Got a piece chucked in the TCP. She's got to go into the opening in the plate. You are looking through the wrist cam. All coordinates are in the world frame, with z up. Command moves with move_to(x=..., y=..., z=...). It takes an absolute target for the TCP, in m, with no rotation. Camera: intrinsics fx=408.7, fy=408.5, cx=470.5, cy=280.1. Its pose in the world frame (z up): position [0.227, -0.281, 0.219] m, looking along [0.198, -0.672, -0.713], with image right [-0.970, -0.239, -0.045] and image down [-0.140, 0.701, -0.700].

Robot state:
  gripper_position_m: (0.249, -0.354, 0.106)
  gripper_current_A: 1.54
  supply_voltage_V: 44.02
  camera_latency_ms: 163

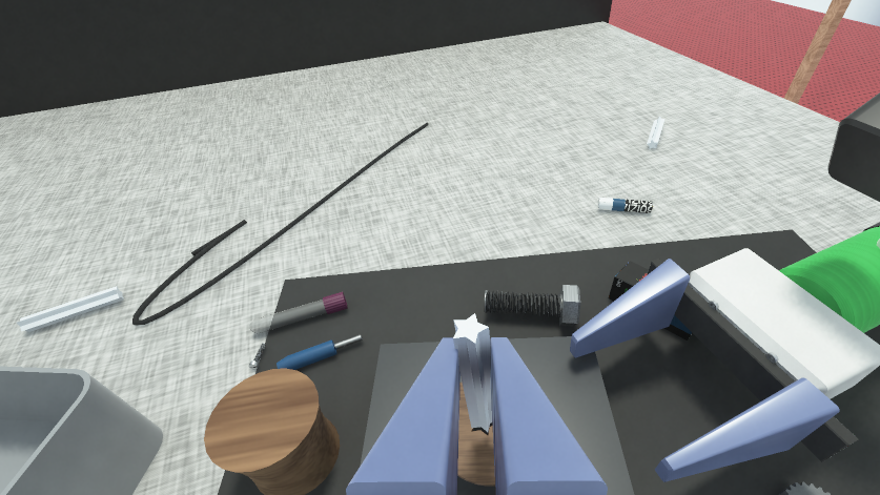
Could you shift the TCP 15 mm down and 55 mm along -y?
move_to(x=0.249, y=-0.409, z=0.091)
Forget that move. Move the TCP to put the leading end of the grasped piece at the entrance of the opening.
move_to(x=0.251, y=-0.360, z=0.089)
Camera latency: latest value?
163 ms
